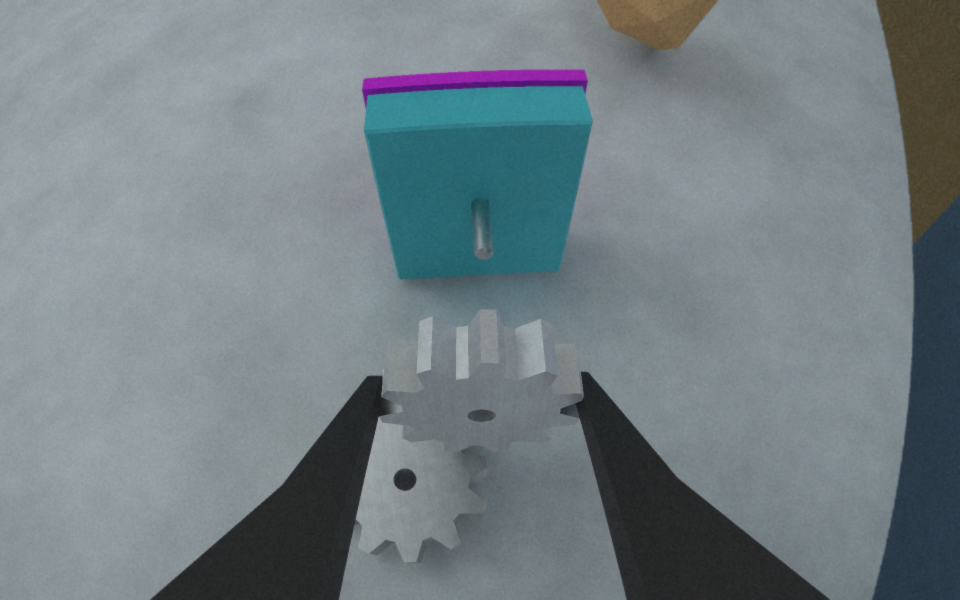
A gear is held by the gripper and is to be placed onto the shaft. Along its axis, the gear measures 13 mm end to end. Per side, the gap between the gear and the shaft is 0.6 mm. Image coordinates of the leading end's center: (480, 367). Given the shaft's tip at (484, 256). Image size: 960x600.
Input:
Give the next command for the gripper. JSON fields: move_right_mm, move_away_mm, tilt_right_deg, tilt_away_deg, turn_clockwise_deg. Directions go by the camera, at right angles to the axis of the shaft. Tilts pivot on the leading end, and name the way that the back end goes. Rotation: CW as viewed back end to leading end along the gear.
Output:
{"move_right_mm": 3.0, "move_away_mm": 1.0, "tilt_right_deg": 2, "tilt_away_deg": 9, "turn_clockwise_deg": 0}
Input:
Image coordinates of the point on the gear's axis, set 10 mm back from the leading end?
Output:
(481, 405)
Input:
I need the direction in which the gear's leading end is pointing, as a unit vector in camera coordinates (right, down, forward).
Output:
[-0.02, -0.79, 0.61]
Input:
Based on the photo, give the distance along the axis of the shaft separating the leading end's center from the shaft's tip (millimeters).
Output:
32
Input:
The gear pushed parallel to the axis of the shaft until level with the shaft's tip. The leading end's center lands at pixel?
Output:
(472, 254)
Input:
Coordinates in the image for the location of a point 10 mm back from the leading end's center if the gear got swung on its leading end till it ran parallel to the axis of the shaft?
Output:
(483, 408)
